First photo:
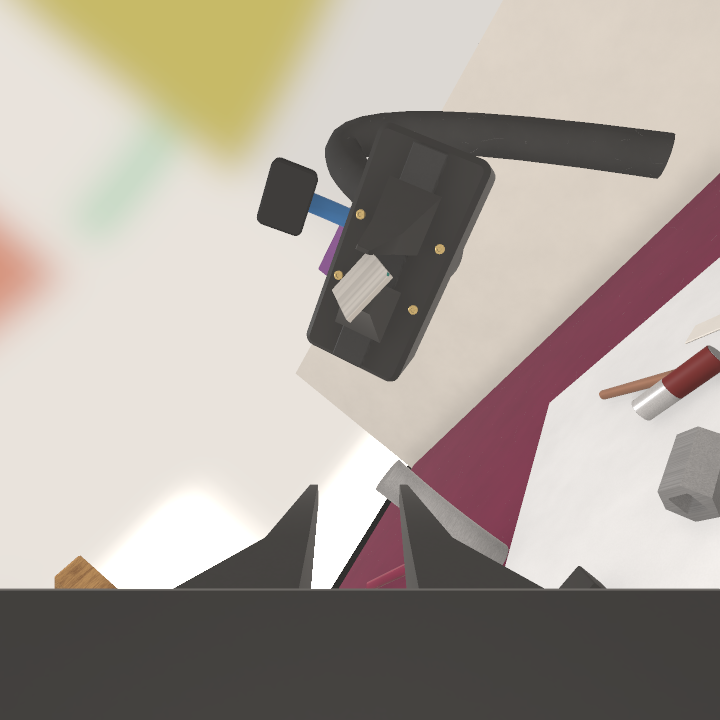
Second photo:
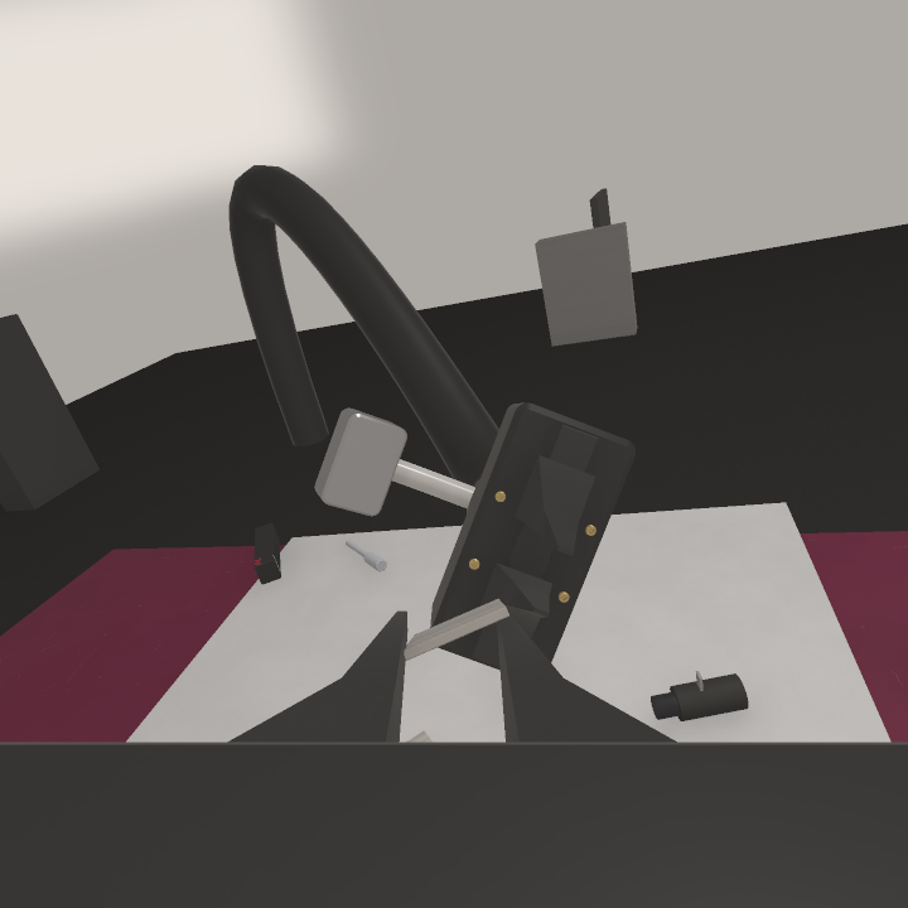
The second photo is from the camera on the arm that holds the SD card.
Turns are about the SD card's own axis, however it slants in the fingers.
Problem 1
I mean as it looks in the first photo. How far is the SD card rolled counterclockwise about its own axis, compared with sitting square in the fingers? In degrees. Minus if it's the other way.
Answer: -23
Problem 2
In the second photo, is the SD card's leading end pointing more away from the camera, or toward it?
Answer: away
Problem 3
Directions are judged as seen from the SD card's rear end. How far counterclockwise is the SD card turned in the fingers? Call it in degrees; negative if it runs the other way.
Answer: +23
